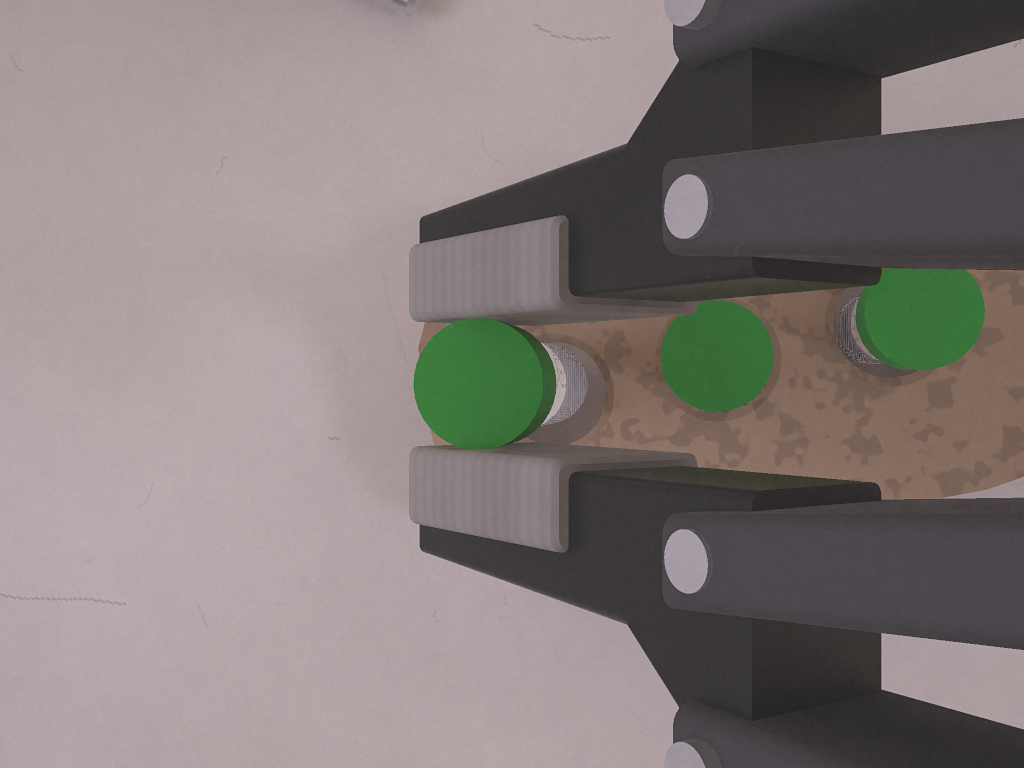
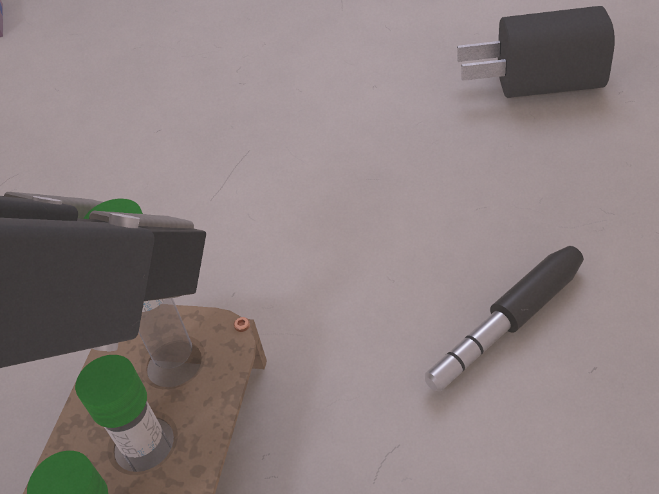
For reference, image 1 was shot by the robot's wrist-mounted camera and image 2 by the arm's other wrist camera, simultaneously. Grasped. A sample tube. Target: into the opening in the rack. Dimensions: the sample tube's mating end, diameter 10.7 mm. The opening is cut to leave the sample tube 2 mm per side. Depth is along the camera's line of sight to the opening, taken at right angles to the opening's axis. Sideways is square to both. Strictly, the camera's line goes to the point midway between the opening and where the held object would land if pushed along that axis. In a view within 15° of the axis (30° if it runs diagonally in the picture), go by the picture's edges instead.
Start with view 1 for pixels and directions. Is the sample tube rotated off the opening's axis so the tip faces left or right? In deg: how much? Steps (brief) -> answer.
Tip at (549, 384)
30 mm back along its center line: (510, 384)
If it were straight, that would be at (510, 385)
The difference has a component of 0.0 px right
At about 8.8 px/mm, that's 0.0 / 8.8 = 0.0 mm
Its tail end leans asin(0.0 / 30) = 0° that way
Final answer: 0°

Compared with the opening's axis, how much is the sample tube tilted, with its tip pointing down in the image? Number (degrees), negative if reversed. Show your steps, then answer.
Tip at (549, 384)
30 mm back along its center line: (510, 384)
If it were straight, that would be at (510, 385)
The difference has a component of 1.7 px up in the image
At about 8.95 px/mm, that's 1.7 / 8.95 = 0.2 mm
Its tail end leans asin(0.2 / 30) = 0° that way
Final answer: 0

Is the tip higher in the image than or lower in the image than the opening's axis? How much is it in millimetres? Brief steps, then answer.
Tip at (549, 384), opening at (553, 394)
Gap along the axis ≈ 4.7 mm
Pushed straight in, it lands at (554, 383)
Its miss has a component of 10.3 px up in the image
Scale that way ≈ 7.1 px/mm
Offset = 10.3 / 7.1 = 1.5 mm
Final answer: higher, 1.5 mm
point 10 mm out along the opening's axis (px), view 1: (542, 395)
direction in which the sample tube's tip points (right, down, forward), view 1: [0.18, 0.00, 0.98]
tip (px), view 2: (172, 352)
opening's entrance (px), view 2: (173, 361)
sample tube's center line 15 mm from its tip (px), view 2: (155, 316)
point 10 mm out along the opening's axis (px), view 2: (162, 338)
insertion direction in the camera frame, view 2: [0.12, 0.69, 0.72]
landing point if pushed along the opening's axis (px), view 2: (177, 363)

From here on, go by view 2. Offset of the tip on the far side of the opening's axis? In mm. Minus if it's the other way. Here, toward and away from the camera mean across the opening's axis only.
-1.2

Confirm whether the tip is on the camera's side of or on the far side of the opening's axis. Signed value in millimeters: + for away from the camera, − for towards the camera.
-1.2
